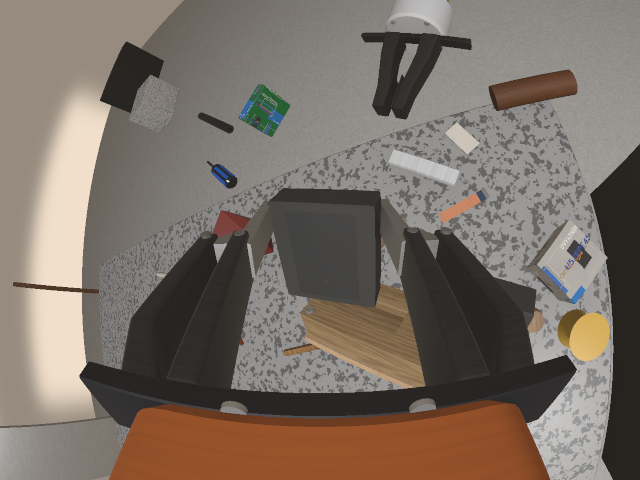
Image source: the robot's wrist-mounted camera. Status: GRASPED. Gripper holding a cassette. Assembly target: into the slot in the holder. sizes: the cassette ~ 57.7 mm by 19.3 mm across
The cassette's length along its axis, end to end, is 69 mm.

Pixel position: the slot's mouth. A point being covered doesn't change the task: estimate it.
(363, 305)

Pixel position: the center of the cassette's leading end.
(334, 291)

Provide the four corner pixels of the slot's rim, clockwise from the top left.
(336, 281), (410, 307), (395, 333), (319, 302)

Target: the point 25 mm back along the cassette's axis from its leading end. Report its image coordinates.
(331, 261)

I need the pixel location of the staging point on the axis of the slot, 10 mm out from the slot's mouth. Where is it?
(363, 296)

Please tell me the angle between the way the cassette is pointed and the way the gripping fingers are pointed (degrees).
83

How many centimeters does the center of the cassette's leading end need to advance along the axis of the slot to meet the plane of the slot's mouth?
2.5 cm

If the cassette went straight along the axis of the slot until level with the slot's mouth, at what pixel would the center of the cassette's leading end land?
(339, 315)

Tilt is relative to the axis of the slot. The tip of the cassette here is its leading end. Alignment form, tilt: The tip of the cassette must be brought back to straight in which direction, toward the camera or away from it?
The tip must be brought back 5° away from the camera.

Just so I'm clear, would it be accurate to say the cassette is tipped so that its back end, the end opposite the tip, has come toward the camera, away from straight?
No

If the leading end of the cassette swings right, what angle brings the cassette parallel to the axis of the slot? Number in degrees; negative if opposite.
3

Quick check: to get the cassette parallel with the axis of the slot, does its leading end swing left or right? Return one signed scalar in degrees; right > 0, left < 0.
3

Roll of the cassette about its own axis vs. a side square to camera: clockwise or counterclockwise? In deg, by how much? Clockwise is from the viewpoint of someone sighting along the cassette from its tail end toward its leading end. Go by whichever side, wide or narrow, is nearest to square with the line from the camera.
21° clockwise

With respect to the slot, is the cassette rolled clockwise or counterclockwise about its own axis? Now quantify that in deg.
17° counterclockwise

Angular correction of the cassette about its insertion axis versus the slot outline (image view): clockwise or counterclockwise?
clockwise

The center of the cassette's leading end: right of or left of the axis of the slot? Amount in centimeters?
1.9 cm left

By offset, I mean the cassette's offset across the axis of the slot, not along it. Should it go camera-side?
No.

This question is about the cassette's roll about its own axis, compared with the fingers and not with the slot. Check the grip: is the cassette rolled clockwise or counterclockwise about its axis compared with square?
Clockwise
